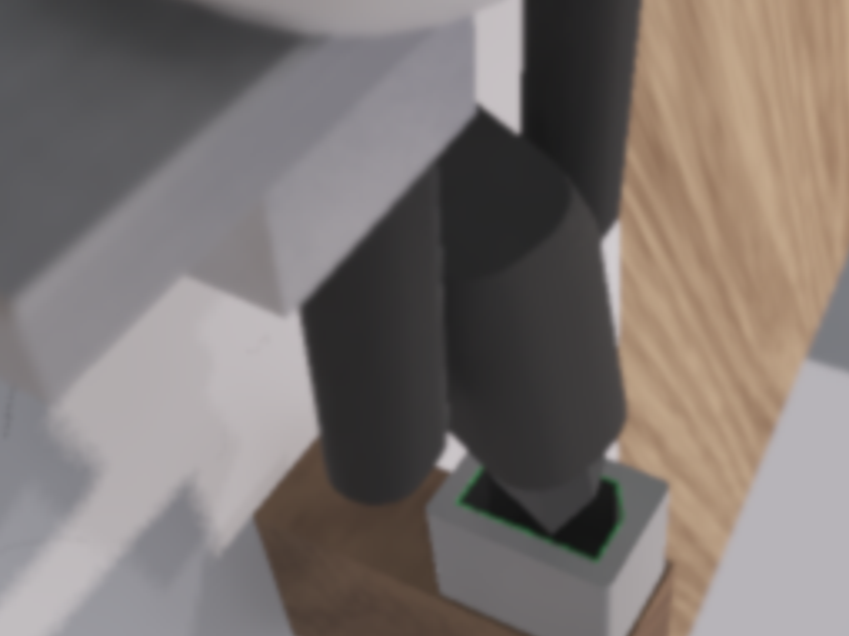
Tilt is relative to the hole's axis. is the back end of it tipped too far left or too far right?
left
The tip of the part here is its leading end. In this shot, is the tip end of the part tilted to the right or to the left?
It's tilted to the right.
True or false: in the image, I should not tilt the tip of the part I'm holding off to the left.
False
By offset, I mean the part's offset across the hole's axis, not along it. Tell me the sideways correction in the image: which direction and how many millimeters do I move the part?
Right, 1 mm
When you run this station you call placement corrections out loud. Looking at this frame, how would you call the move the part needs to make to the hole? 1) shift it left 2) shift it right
2
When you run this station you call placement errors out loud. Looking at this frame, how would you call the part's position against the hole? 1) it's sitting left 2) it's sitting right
1
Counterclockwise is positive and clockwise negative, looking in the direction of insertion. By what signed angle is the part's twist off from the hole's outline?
-22°
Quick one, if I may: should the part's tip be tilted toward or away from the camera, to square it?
Toward
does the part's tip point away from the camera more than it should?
yes
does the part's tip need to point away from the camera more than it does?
no
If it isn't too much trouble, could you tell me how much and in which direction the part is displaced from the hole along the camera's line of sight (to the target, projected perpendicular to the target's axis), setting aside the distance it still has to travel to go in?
2 mm toward the camera
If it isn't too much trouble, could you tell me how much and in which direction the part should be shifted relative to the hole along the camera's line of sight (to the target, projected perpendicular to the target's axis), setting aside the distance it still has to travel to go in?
2 mm away from the camera
